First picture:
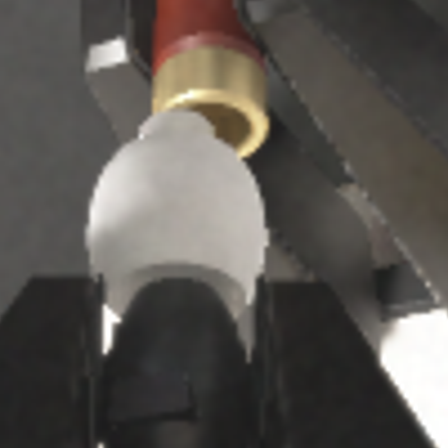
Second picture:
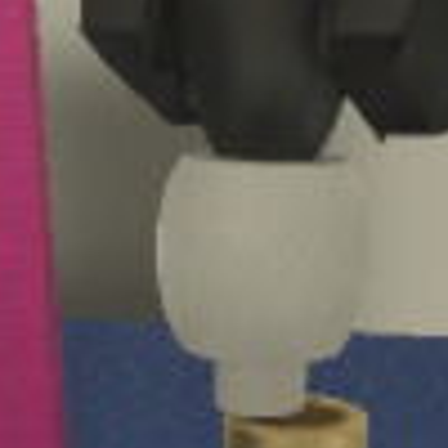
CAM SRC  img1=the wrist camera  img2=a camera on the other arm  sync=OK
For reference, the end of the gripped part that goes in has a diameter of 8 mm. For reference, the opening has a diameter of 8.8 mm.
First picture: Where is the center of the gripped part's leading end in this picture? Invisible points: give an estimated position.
(176, 131)
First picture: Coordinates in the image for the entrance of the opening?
(210, 131)
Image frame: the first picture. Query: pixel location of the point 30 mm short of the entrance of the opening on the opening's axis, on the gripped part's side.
(210, 375)
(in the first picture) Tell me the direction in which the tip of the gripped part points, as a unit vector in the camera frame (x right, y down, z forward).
[0.00, -0.84, 0.55]
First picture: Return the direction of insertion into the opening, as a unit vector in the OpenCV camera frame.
[0.01, -0.84, 0.55]
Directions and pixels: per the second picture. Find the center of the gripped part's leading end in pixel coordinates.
(259, 404)
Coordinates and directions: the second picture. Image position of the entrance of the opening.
(296, 412)
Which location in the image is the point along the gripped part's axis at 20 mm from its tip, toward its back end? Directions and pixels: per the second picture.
(265, 175)
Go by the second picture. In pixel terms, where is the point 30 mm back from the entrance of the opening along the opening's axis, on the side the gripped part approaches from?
(305, 54)
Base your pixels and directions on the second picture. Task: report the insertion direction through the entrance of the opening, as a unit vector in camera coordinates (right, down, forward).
[-0.03, 0.95, 0.30]
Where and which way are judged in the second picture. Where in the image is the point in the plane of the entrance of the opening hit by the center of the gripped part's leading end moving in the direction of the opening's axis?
(259, 407)
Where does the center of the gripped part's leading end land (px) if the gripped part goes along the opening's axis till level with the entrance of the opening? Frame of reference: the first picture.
(176, 130)
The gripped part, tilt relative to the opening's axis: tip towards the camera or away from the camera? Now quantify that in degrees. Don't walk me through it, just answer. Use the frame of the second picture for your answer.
Away, 0.3 degrees
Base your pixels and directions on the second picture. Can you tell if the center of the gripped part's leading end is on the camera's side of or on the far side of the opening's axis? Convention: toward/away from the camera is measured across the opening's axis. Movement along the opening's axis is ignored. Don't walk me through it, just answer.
Far side
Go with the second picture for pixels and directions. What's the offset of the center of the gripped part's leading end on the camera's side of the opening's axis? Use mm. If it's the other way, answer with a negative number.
-2
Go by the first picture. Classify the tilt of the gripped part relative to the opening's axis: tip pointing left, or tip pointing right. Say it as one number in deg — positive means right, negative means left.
-0.7
